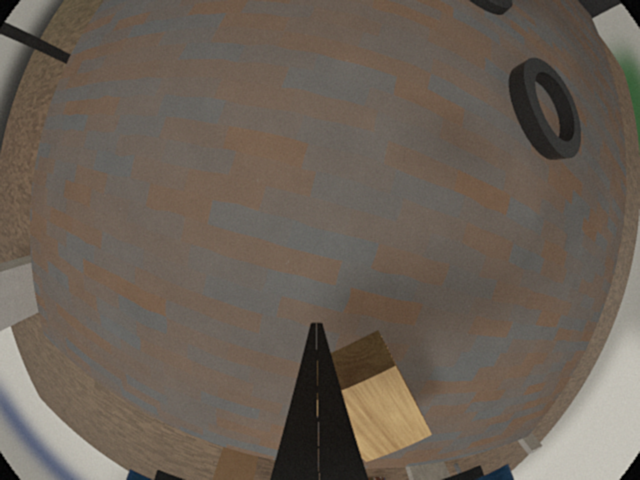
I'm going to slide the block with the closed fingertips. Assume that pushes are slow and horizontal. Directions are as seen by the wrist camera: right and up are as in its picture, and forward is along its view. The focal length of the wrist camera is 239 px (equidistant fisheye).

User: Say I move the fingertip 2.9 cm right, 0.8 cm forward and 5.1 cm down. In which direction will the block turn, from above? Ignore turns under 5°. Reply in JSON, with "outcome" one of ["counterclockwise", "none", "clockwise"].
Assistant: {"outcome": "none"}
